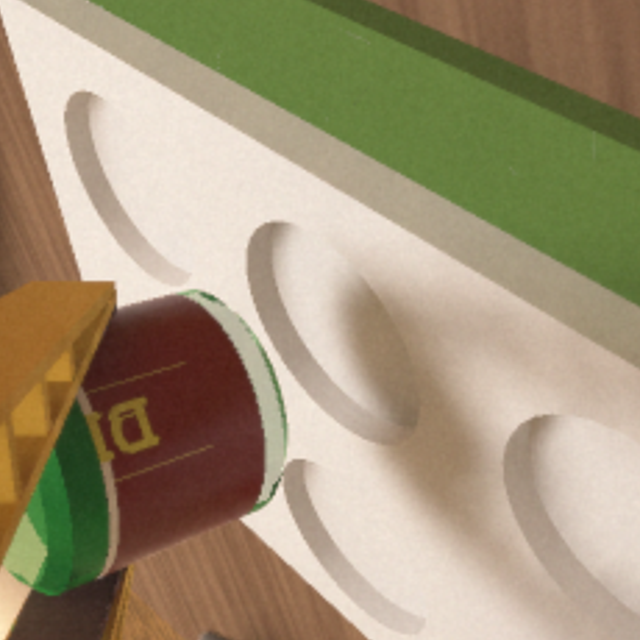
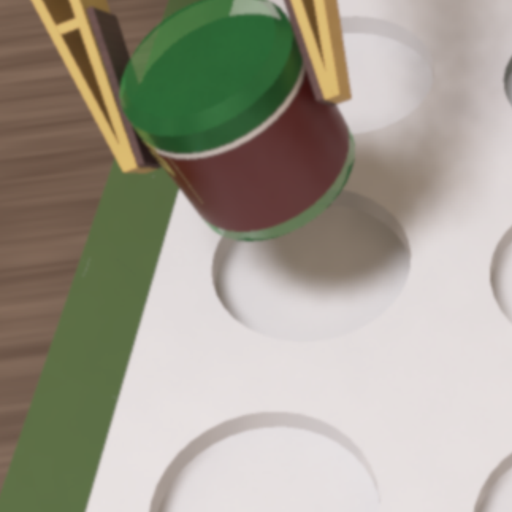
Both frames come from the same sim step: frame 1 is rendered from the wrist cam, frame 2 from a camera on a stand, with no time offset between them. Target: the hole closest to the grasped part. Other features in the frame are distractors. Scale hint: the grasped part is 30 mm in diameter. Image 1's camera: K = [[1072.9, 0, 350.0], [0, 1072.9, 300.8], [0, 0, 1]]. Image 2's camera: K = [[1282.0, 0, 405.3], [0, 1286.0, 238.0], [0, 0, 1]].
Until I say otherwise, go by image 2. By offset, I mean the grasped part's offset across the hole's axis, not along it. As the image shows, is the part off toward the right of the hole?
No
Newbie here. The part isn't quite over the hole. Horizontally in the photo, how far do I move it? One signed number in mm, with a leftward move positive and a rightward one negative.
-3.3 mm
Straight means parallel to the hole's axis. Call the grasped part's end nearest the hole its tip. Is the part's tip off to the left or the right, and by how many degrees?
The right, 16.8°
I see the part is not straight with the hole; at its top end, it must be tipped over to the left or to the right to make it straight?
It must be tipped to the right.
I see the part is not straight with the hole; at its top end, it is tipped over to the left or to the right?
It is tipped to the left.
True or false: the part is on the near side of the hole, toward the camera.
False
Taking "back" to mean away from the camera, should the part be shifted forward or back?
forward
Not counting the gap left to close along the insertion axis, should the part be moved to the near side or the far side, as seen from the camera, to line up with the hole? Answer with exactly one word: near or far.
near
